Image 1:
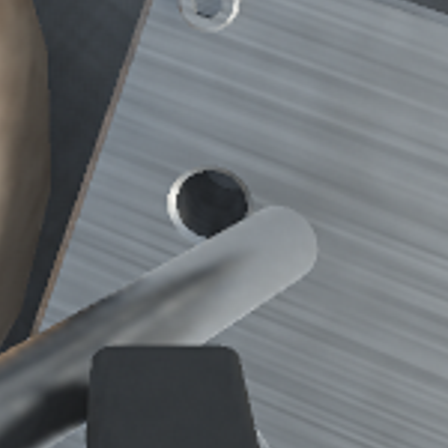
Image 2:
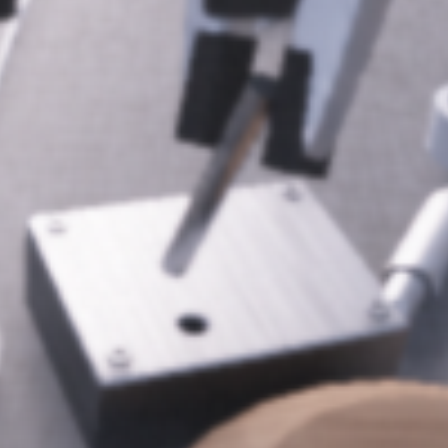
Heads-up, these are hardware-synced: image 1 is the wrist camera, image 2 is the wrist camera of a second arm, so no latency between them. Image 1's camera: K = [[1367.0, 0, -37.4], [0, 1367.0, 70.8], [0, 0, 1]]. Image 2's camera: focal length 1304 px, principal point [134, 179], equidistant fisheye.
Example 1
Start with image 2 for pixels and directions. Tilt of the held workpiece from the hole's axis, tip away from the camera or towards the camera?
away
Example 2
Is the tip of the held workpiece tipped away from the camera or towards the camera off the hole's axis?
away
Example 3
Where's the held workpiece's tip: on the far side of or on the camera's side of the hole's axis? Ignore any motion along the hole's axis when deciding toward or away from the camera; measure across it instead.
far side
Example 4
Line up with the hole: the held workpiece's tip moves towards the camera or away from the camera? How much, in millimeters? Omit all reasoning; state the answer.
towards, 5.0 mm
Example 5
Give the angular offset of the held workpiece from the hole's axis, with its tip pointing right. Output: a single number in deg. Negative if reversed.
-13
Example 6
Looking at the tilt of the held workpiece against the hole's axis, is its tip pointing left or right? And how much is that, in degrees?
left, 13 degrees
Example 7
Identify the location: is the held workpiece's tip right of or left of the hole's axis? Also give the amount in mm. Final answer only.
left, 5.3 mm
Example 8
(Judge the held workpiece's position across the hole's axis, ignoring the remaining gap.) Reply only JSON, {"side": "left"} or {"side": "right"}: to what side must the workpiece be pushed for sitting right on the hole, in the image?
{"side": "right"}
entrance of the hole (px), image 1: [210, 206]
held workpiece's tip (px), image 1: [281, 243]
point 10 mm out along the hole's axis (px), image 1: [193, 240]
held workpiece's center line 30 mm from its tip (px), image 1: [83, 364]
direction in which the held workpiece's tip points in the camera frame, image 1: [0.61, -0.17, 0.77]
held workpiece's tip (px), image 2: [173, 266]
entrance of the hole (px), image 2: [193, 323]
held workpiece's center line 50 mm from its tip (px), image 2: [258, 103]
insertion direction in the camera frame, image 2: [-0.07, 0.82, 0.56]
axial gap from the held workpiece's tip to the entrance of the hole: 10.3 mm
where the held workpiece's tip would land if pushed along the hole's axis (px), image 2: [169, 305]
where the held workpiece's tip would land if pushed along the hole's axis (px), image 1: [291, 207]
